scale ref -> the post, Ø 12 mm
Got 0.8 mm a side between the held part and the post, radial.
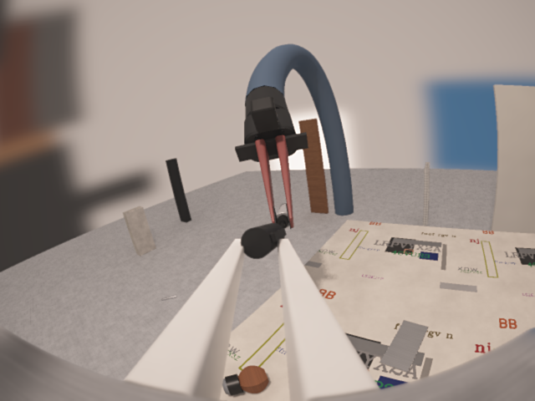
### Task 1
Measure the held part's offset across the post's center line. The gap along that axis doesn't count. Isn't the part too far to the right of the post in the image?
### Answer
No
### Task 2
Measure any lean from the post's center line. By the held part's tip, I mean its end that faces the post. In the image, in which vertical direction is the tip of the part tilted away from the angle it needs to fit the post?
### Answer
Down
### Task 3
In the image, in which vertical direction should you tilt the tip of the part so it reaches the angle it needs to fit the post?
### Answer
Up
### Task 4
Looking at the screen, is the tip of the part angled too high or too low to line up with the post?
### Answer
Too low
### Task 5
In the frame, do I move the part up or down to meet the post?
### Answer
down
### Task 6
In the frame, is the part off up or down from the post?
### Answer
up
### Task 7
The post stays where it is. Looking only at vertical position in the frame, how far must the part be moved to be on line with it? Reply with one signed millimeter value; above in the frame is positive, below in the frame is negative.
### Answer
-3.5 mm
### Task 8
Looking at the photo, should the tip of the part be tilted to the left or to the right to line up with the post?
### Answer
To the left.
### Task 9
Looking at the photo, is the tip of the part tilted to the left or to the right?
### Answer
To the right.
